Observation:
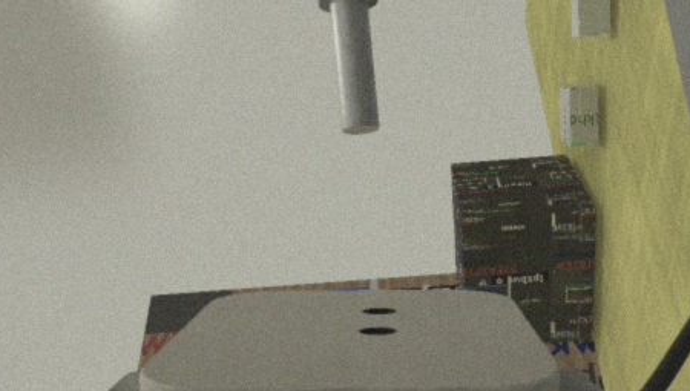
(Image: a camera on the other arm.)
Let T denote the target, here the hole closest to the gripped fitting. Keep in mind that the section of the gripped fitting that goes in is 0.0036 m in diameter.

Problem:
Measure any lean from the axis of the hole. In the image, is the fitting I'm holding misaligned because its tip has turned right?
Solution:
Yes
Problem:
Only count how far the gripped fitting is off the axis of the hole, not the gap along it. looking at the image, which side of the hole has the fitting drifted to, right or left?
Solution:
left
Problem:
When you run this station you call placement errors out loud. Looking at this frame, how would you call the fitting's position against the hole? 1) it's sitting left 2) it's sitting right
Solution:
1
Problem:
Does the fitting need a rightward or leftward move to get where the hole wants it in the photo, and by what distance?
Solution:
Rightward, 1.4 mm
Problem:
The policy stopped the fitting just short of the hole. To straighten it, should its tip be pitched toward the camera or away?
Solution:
Its tip should be pitched away from the camera.
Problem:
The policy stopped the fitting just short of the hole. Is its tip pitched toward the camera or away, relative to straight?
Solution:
Its tip is pitched toward the camera.
